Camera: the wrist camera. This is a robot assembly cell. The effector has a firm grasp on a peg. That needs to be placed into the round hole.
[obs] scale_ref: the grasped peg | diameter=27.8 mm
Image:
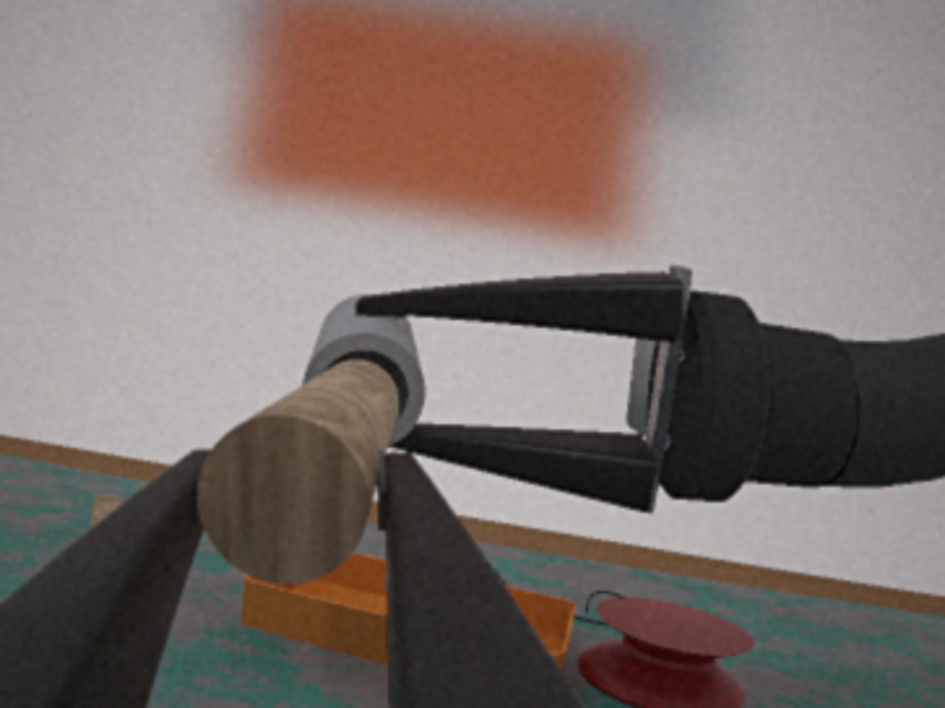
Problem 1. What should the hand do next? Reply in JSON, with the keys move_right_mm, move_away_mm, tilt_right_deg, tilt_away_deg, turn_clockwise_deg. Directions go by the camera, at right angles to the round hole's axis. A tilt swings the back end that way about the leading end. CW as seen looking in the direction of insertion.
{"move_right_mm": 2.2, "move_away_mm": -0.7, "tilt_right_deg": 5, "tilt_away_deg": 10, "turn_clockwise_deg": 0}
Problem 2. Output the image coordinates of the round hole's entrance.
(363, 393)
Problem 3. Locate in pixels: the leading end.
(356, 402)
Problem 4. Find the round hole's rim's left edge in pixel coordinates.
(318, 390)
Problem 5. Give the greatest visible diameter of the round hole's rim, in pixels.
90 px
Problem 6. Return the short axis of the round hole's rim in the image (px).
85 px
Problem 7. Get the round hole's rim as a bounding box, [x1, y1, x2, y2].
[319, 350, 408, 435]
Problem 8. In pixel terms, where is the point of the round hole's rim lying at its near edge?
(366, 349)
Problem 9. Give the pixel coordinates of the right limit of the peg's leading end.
(398, 405)
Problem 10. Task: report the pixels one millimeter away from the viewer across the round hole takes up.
2.8
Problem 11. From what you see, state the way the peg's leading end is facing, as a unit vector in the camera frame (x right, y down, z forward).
[0.03, -0.25, 0.97]
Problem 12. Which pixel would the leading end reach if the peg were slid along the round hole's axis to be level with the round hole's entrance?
(356, 395)
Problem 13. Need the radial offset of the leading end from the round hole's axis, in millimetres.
2 mm
